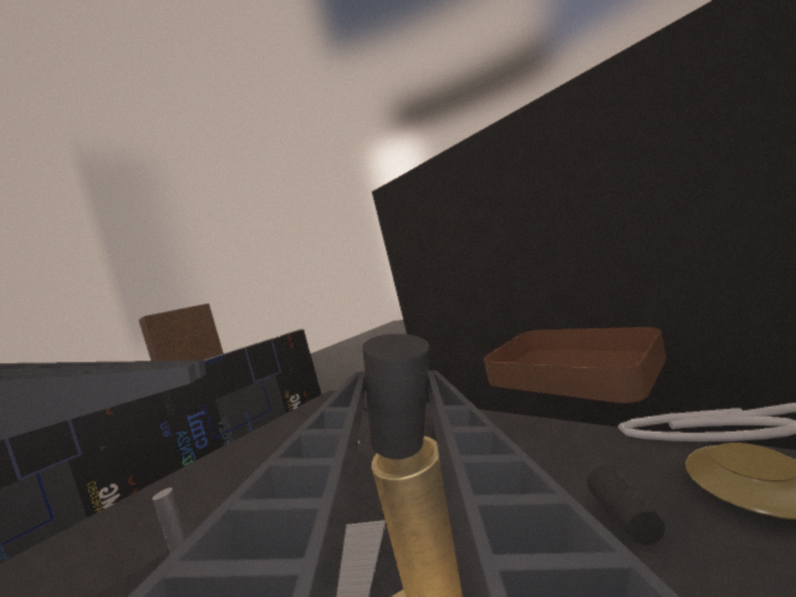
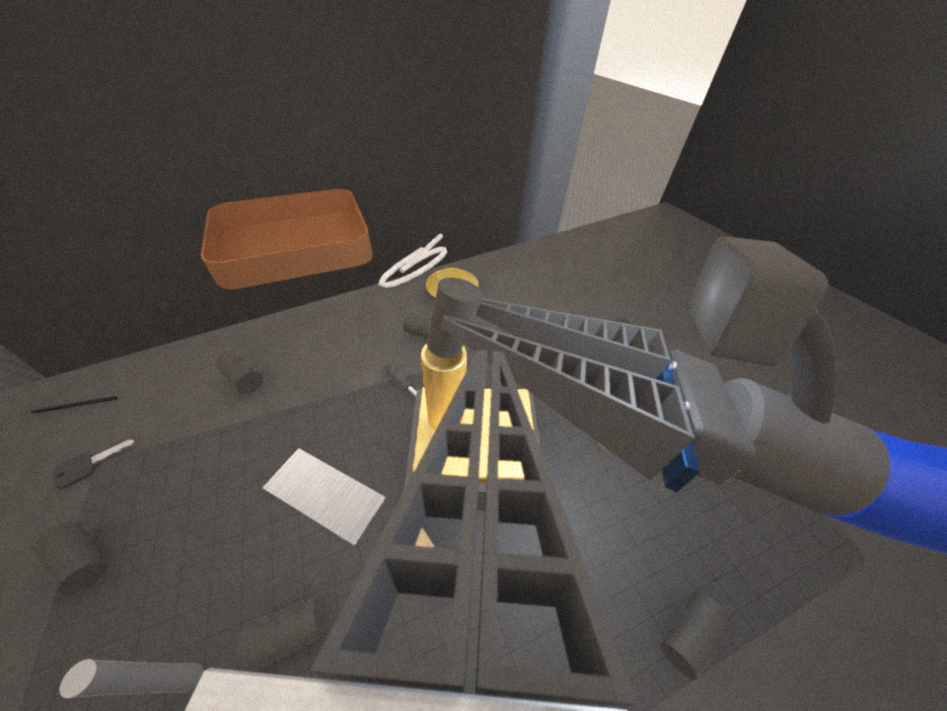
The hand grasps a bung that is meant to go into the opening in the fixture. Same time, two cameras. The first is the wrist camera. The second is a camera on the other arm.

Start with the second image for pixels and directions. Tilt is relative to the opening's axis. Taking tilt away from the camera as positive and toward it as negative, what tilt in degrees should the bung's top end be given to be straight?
-8°
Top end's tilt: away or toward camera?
away
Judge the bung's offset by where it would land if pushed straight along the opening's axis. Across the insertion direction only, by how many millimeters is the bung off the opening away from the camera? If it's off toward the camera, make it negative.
-1.7 mm
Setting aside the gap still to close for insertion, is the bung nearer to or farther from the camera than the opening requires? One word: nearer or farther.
nearer
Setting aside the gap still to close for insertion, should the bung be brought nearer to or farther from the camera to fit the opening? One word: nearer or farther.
farther
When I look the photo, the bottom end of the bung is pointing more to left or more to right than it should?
left
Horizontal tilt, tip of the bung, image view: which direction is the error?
Left
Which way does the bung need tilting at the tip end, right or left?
Right
